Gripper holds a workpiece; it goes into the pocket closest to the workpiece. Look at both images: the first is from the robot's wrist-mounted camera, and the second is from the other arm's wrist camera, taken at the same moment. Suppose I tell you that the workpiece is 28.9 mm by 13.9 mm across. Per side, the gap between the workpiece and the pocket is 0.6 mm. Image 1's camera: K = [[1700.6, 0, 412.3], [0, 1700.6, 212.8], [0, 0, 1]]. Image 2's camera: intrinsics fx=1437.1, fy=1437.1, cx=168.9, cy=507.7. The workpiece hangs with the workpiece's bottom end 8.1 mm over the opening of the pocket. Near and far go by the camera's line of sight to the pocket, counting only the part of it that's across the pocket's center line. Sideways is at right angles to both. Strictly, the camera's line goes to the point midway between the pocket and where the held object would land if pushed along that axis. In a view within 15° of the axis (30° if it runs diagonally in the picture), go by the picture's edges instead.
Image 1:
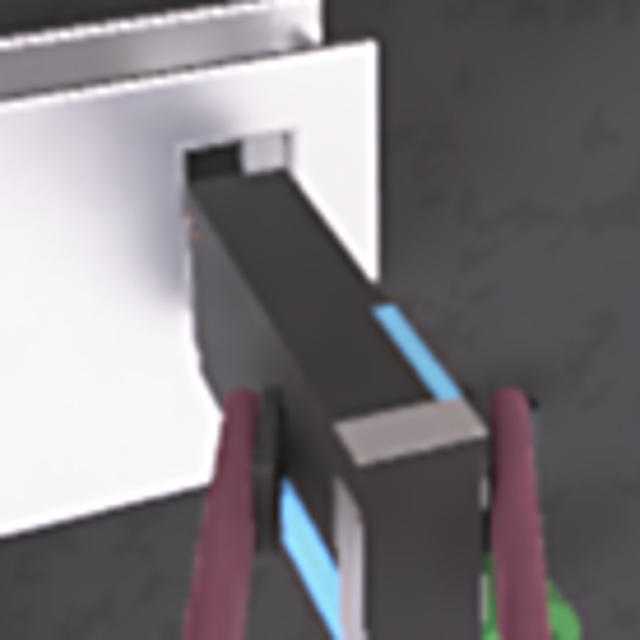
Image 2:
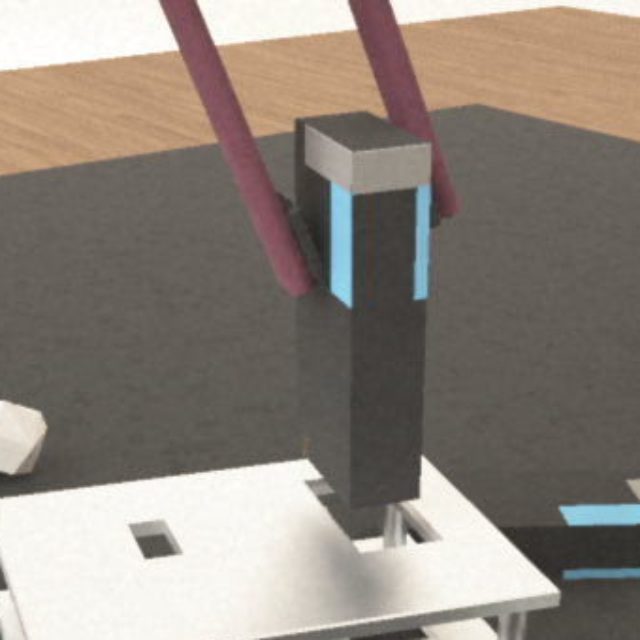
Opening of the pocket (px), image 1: (244, 241)
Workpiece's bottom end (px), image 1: (241, 270)
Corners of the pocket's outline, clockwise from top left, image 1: (184, 152), (291, 133), (298, 323), (198, 345)
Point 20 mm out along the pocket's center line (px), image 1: (293, 308)
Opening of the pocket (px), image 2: (370, 509)
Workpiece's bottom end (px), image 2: (356, 473)
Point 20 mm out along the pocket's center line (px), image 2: (374, 414)
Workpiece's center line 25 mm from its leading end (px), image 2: (357, 351)
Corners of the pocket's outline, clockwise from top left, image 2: (308, 482), (377, 473), (437, 538), (362, 549)
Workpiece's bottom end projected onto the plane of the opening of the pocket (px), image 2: (355, 510)
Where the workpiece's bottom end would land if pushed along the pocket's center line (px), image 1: (222, 244)

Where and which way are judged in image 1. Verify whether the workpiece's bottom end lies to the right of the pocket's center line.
No

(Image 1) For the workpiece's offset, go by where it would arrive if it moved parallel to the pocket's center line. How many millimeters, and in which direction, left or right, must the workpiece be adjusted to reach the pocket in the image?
2.7 mm, right

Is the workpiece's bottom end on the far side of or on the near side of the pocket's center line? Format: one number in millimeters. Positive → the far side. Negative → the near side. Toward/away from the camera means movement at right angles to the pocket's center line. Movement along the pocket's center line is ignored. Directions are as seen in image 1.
-1.6

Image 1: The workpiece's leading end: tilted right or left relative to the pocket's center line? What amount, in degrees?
2° right

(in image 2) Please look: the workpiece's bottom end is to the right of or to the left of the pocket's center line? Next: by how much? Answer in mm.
2.9 mm left

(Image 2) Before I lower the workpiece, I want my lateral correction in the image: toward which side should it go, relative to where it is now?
The right.
